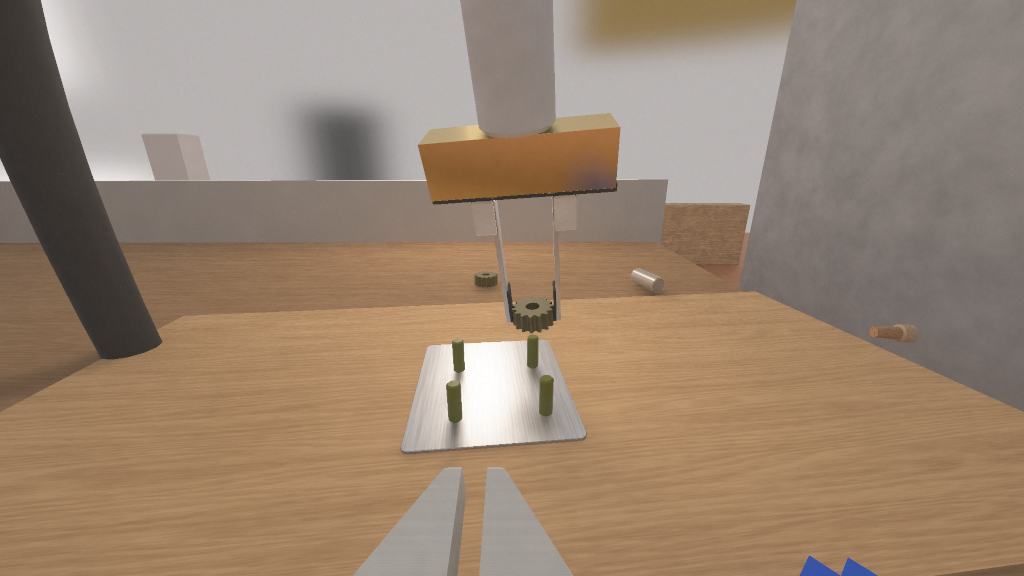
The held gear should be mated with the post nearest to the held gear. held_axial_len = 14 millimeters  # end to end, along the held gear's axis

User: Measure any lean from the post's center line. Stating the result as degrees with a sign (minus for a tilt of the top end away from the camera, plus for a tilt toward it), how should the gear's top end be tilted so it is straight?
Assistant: -8°
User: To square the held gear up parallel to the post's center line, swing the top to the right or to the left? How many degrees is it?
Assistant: 4° right
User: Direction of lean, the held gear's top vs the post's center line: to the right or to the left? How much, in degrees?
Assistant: 4° left
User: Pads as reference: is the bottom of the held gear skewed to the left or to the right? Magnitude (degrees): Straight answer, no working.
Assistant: 0°
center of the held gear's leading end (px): (533, 321)
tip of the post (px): (533, 336)
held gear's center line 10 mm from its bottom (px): (532, 310)
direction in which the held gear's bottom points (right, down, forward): [0.09, 0.89, 0.44]
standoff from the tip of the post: 14 mm
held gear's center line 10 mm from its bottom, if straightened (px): (533, 309)
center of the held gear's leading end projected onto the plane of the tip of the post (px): (533, 337)
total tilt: 9°
